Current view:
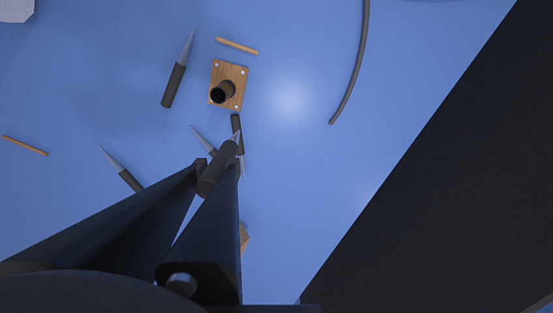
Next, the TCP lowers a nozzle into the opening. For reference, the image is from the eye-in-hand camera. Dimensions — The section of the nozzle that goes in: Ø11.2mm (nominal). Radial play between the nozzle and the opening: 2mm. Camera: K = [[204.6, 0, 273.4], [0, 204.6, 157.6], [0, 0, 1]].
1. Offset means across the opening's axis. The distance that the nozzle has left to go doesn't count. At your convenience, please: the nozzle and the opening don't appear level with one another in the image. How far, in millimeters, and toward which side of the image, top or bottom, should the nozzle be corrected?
Toward the top, 27.6 mm
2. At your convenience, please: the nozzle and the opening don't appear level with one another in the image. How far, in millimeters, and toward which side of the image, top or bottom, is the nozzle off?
Toward the bottom, 27.6 mm
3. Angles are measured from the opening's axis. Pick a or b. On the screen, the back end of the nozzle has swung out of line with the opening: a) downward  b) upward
b
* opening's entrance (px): (218, 95)
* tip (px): (239, 130)
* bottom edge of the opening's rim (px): (219, 103)
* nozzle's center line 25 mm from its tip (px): (234, 139)
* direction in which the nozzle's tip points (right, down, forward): [0.00, -0.41, 0.91]
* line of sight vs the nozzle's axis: 19.1 degrees
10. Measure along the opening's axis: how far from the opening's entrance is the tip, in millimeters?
Can't tell exactly from this far: roughly 16 to 40 mm. A closer look would help.
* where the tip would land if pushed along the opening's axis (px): (242, 121)
